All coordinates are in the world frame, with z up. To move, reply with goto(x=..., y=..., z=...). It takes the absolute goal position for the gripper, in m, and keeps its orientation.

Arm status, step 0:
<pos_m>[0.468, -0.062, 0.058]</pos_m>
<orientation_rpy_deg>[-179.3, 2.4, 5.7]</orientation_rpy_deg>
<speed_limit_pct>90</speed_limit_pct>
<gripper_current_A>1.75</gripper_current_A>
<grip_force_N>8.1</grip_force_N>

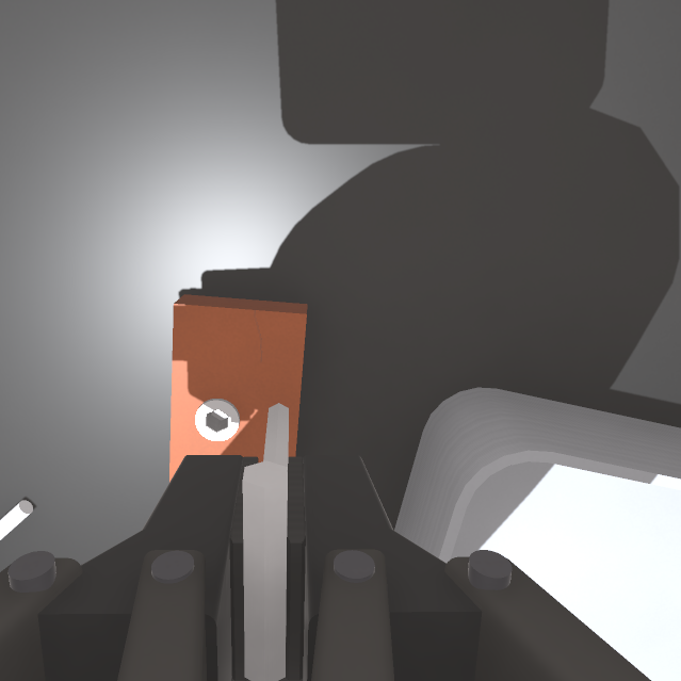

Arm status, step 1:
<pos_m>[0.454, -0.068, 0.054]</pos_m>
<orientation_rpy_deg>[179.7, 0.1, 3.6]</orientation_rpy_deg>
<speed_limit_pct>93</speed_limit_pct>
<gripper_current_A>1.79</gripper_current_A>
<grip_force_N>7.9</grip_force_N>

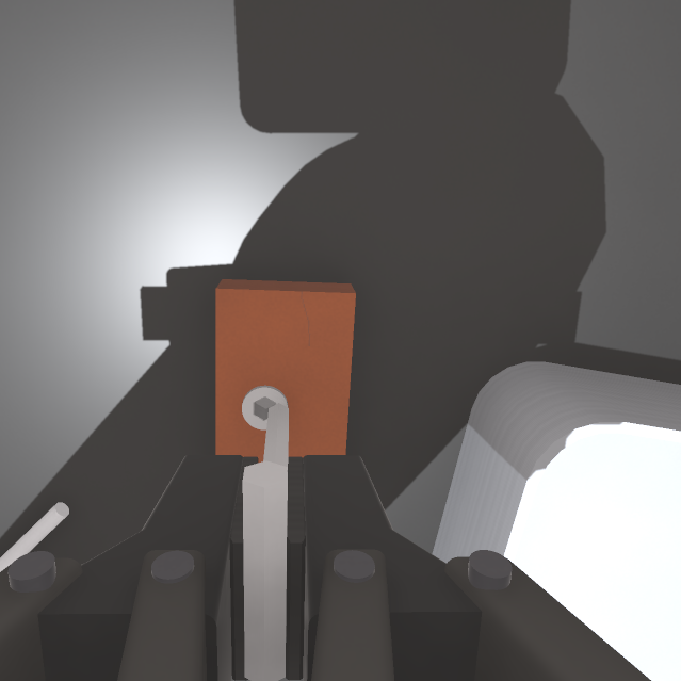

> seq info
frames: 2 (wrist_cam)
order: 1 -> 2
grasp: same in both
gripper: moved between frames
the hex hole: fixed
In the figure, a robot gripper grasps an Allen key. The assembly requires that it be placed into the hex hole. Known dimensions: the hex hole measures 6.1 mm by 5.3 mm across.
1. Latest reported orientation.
[179.7, 0.1, 3.6]
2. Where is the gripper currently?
[0.454, -0.068, 0.054]
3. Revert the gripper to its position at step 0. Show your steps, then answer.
Now at [0.454, -0.068, 0.054]
Move by [0.014, 0.006, 0.004]
x: 0.454 + 0.014 = 0.468
y: -0.068 + 0.006 = -0.062
z: 0.054 + 0.004 = 0.058
Answer: goto(x=0.468, y=-0.062, z=0.058)
